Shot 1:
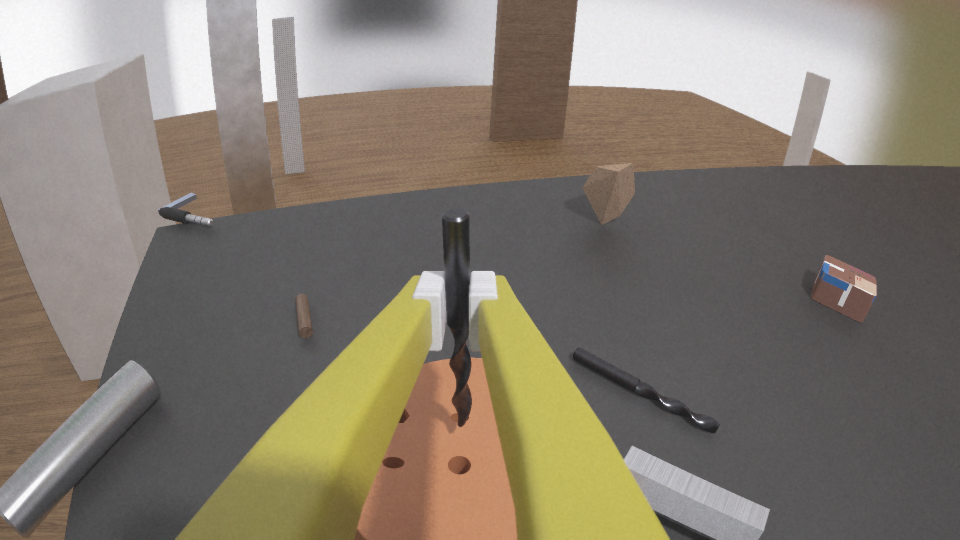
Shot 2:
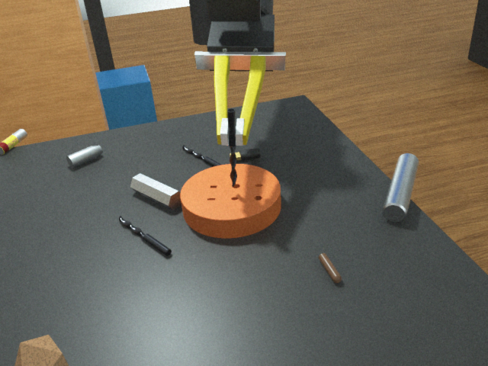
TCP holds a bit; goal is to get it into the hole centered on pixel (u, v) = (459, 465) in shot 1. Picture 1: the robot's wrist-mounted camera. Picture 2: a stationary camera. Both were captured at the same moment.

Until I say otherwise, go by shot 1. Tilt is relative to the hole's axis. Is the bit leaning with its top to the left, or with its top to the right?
Top to the left
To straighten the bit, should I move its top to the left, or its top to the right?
Top to the right
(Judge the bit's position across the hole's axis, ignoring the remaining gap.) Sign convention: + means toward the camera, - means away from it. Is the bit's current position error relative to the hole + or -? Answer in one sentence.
The error is -.
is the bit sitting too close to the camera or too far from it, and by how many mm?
too far from the camera, 13.2 mm
